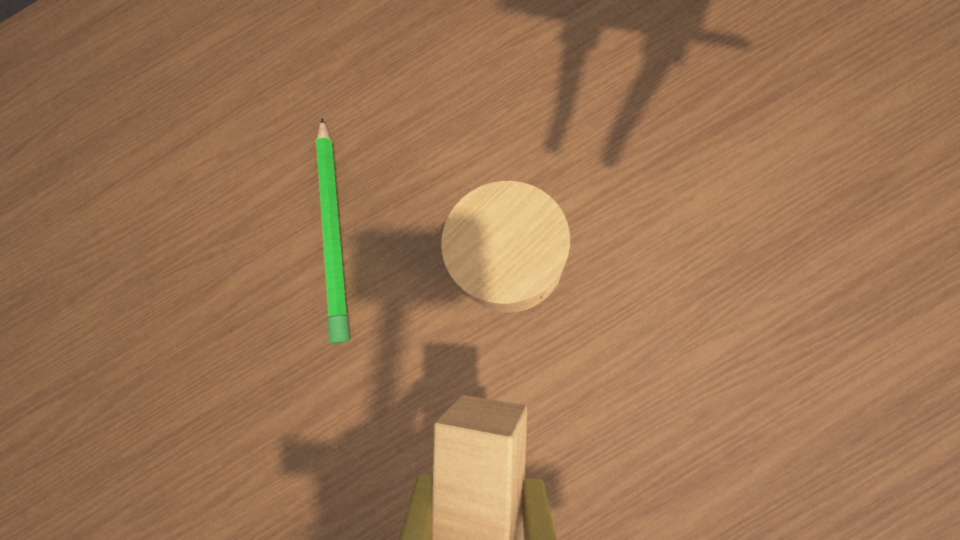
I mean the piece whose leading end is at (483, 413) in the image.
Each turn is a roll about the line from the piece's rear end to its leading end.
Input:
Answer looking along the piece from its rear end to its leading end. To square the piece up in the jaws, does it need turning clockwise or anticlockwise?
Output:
Clockwise
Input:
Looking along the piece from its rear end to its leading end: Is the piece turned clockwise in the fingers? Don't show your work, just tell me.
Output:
No
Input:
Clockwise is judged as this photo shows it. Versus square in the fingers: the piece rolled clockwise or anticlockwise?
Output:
Clockwise
